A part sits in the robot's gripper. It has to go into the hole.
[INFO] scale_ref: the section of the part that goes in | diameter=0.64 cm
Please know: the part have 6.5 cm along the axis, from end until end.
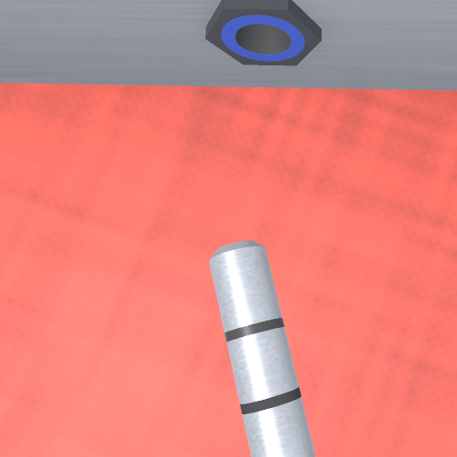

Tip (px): (235, 246)
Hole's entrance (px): (263, 39)
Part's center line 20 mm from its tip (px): (277, 428)
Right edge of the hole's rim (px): (291, 43)
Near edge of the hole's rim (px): (264, 24)
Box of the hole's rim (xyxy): [235, 23, 291, 54]
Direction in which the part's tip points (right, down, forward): [-0.26, -0.95, 0.20]
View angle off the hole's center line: 59°
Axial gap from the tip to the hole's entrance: 26.1 mm
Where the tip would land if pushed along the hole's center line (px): (247, 36)
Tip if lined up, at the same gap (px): (253, 247)
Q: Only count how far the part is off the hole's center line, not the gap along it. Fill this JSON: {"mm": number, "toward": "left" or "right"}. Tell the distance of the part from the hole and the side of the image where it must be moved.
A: {"mm": 2.0, "toward": "right"}
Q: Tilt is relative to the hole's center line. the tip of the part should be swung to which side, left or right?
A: right
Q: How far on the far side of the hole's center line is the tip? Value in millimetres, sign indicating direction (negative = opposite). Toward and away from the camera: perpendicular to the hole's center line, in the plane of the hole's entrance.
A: -0.3
